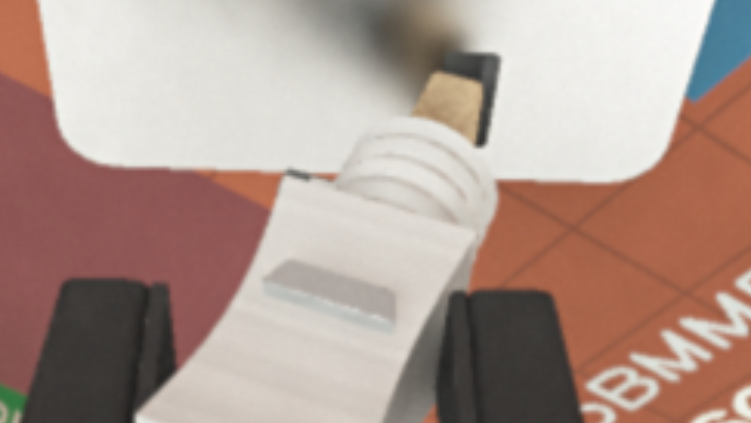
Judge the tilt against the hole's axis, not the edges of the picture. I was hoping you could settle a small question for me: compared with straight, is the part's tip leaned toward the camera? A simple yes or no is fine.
No
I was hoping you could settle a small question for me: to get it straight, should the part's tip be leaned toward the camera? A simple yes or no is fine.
Yes
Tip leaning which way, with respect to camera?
Away from the camera.
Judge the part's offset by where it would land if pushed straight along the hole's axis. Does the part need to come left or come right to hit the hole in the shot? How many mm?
Right, 2.0 mm
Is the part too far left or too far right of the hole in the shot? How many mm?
Left, 2.0 mm
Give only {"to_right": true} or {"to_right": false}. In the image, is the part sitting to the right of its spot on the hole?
{"to_right": false}
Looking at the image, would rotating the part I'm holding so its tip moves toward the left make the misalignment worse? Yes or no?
No
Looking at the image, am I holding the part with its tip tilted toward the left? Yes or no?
No
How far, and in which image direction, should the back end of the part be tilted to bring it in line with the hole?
21° to the right
